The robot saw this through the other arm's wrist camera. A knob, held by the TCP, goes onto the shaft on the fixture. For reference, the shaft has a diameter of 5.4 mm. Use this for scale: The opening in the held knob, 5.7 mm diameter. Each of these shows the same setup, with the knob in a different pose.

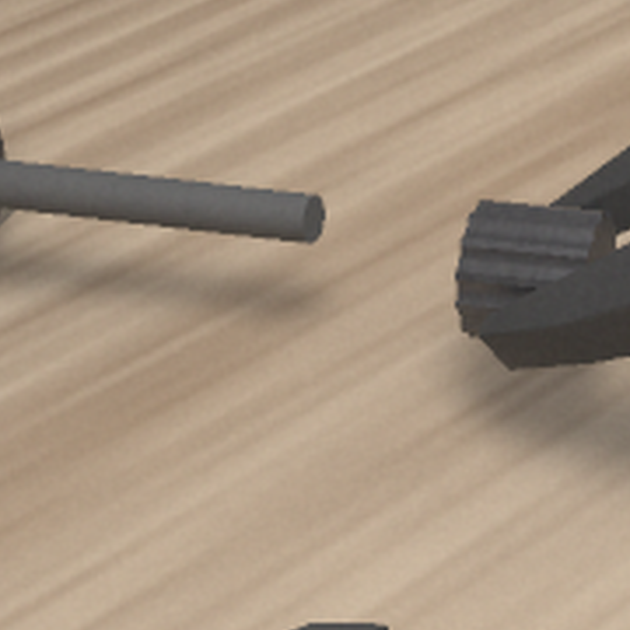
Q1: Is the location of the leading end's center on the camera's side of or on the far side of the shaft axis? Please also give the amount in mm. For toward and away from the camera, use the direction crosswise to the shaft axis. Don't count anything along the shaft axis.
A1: Camera's side, 4 mm
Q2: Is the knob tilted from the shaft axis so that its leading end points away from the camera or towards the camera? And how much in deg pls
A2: Towards, 3.4 degrees
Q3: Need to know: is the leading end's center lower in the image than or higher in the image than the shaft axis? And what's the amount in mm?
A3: Lower, 3 mm
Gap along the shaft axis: 21 mm

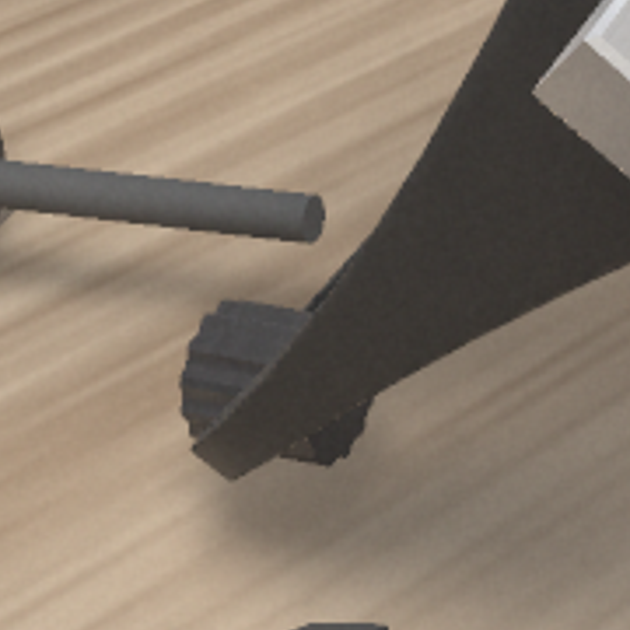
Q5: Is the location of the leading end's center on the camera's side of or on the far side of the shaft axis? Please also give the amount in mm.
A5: Camera's side, 18 mm
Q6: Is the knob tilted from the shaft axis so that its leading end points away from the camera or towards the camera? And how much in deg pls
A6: Away, 3.1 degrees
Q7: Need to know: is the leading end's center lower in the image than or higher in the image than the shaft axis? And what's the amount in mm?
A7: Lower, 17 mm
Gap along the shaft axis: 1 mm
